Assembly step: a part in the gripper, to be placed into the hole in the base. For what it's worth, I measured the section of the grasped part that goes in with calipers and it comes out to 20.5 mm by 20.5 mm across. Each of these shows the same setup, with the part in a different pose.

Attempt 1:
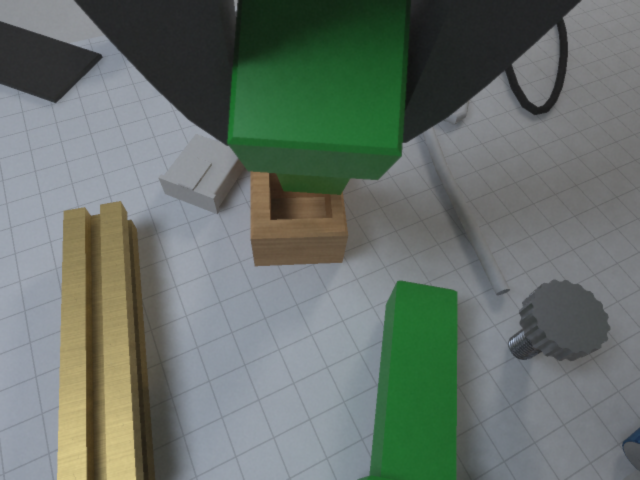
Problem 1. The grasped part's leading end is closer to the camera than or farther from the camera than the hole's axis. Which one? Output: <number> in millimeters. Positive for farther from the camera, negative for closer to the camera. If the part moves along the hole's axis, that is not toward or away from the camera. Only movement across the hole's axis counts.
4
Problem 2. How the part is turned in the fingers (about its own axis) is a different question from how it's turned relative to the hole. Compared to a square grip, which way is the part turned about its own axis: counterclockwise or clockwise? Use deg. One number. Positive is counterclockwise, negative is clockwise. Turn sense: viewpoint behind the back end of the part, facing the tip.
-6
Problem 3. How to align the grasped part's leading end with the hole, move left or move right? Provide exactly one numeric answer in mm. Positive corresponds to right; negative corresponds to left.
-5
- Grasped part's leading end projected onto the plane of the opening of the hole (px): (312, 185)
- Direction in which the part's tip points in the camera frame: [-0.03, 0.02, 1.00]

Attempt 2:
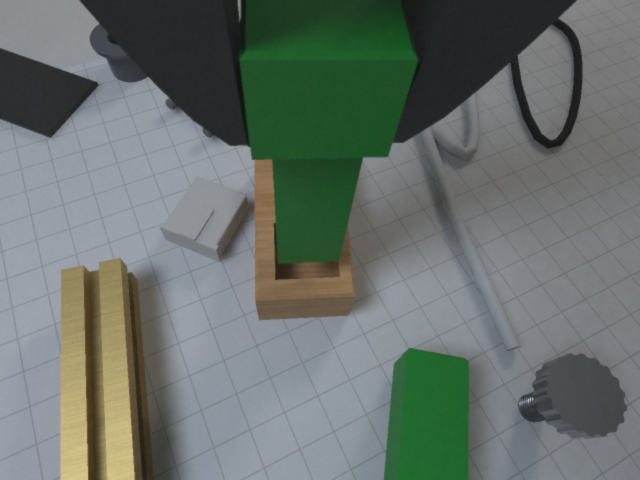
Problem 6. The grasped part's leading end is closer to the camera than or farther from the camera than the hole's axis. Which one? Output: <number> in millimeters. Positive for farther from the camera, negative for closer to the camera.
0
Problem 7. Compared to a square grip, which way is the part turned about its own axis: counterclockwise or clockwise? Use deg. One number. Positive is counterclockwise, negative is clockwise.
0
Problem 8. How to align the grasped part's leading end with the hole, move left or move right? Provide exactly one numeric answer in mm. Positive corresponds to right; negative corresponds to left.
0
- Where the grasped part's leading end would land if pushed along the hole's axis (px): (305, 249)
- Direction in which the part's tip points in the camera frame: [-0.06, 0.47, 0.88]

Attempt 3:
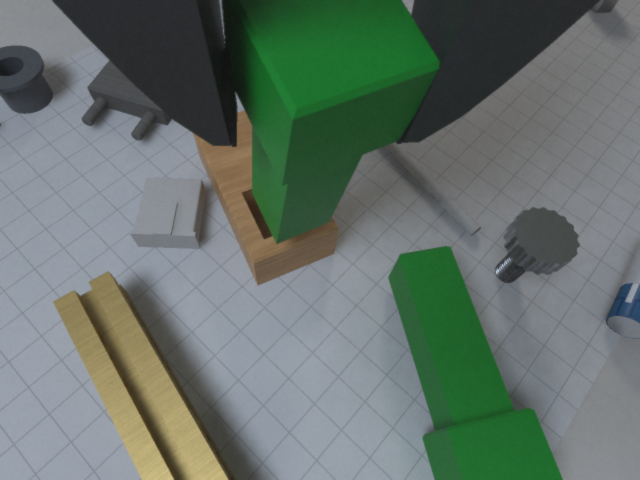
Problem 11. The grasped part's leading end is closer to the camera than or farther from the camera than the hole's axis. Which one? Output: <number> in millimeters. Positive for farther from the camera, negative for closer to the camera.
-10
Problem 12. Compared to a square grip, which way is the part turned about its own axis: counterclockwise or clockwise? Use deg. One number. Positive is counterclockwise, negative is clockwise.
23
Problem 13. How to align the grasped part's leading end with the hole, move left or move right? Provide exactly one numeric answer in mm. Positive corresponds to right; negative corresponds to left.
-4
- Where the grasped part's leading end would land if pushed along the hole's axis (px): (290, 227)
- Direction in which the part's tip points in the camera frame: [-0.15, 0.30, 0.94]

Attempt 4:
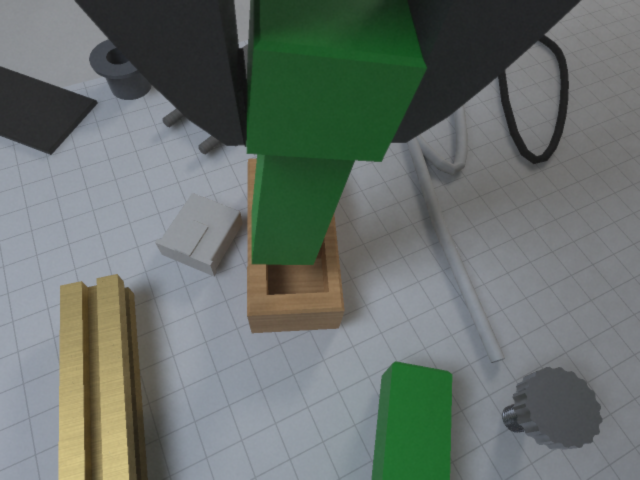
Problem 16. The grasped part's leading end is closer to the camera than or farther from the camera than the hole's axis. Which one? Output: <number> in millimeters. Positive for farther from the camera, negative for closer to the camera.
1
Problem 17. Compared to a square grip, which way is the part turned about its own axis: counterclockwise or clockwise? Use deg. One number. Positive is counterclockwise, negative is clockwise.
0
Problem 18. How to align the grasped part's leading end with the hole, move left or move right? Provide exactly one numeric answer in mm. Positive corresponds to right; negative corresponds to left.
5
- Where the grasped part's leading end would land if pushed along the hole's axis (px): (282, 262)
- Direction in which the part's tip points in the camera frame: [-0.19, 0.48, 0.86]
